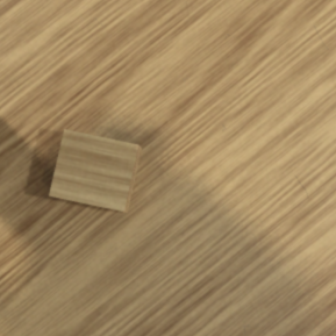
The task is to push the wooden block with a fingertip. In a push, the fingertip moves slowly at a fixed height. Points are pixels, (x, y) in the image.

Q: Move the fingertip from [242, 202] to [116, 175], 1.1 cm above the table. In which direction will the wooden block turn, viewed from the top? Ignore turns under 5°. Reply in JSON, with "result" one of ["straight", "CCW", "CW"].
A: {"result": "straight"}
